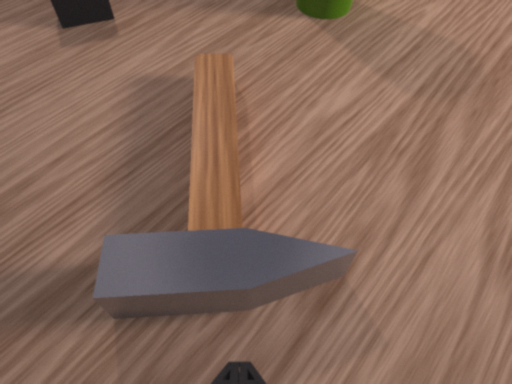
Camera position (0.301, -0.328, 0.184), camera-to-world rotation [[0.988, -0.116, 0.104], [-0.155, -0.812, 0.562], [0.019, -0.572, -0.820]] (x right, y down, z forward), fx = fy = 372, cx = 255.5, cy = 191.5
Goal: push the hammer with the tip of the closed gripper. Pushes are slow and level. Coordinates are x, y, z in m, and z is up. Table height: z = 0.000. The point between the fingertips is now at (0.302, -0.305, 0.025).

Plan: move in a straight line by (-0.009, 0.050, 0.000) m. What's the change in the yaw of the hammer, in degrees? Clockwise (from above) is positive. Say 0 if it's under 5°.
0

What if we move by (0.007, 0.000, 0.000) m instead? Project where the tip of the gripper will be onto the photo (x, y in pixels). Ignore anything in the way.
(257, 374)

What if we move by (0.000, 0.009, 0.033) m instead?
(234, 330)
